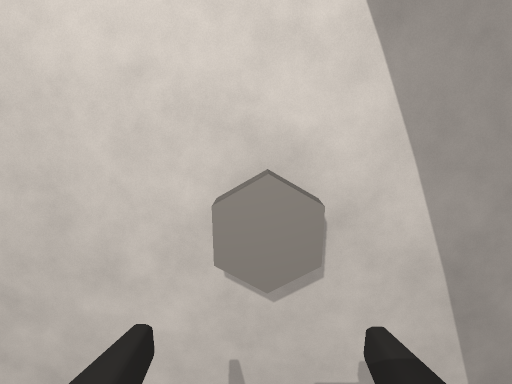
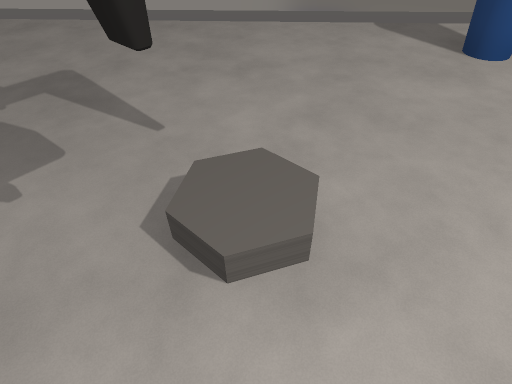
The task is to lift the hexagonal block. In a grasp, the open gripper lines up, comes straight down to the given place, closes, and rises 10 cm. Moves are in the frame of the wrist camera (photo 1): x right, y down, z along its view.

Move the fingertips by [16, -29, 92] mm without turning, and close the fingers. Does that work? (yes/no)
no

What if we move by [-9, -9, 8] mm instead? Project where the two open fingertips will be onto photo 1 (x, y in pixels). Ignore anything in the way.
[139, 308] and [336, 309]

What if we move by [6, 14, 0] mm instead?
[170, 374] and [381, 377]

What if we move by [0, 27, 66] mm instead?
[192, 326] and [323, 327]
